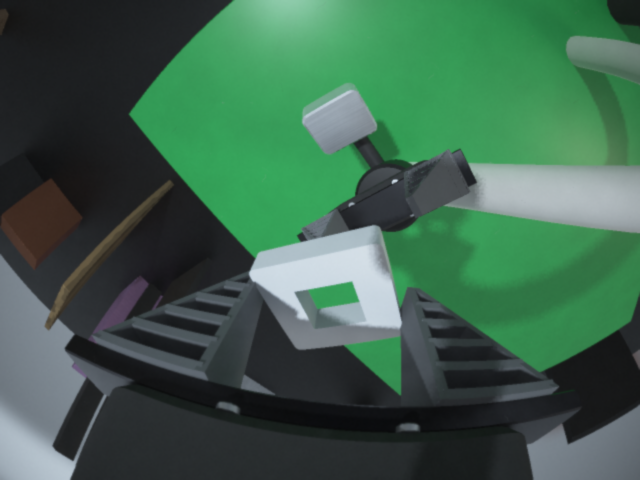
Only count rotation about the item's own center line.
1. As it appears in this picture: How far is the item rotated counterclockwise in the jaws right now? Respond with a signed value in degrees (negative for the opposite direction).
+22

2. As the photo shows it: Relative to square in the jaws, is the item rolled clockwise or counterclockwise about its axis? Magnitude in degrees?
22° counterclockwise
